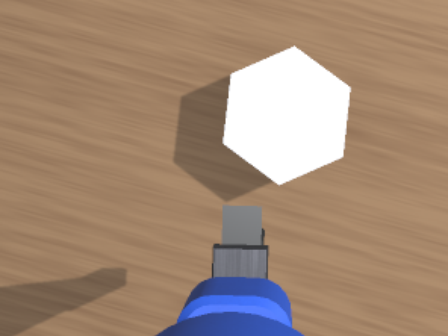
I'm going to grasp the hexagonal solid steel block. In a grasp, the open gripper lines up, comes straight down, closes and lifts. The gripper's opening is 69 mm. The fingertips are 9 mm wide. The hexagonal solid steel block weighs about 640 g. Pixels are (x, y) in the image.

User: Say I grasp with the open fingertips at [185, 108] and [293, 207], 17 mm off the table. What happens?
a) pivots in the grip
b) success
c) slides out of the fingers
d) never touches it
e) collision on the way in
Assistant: c
